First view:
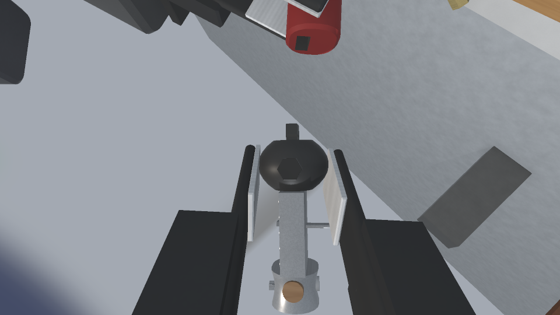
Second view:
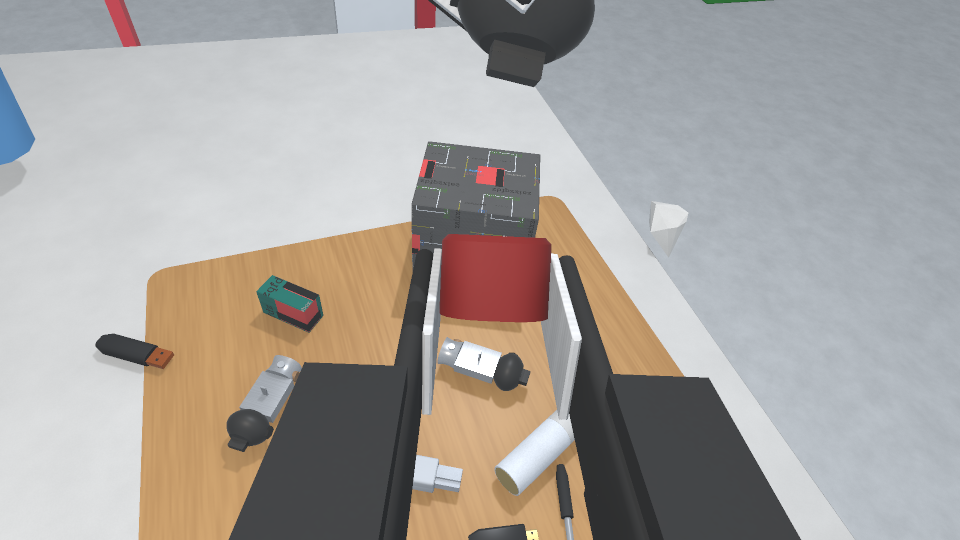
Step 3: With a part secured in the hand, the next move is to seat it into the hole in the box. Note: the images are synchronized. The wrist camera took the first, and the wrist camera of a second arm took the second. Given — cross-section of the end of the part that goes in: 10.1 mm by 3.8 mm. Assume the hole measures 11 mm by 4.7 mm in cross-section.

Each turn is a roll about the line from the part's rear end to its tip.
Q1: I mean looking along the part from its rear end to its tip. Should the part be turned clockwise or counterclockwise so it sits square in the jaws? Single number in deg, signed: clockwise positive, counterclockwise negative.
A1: 8

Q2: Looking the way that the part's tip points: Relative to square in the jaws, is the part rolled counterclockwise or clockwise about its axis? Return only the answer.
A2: Counterclockwise

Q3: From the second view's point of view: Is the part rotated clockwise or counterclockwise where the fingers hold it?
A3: Clockwise

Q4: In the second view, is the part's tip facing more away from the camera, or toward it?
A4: Toward
